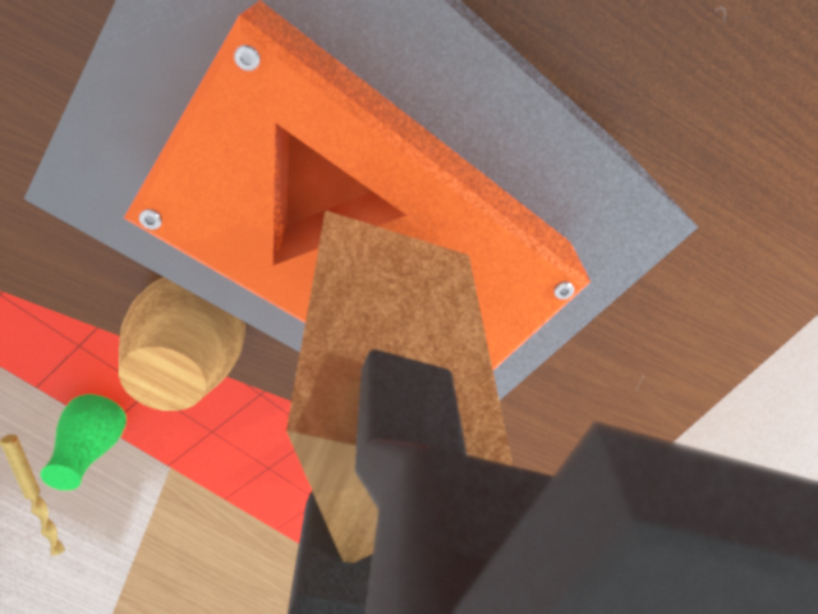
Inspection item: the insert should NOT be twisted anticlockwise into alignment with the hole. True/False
True

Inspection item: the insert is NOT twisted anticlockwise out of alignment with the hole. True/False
False

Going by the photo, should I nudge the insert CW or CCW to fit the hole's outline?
Nudge it 18° CW.

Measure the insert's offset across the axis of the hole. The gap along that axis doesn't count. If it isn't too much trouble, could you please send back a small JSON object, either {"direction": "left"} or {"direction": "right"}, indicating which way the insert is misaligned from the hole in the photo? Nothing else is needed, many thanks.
{"direction": "right"}

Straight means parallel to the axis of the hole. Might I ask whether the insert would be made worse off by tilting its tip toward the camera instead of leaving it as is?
Yes

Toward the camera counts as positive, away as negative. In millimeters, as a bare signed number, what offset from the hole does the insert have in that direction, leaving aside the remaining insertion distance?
-9

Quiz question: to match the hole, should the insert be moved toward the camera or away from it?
Toward it

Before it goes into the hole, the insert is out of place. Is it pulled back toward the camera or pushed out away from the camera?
Pushed out
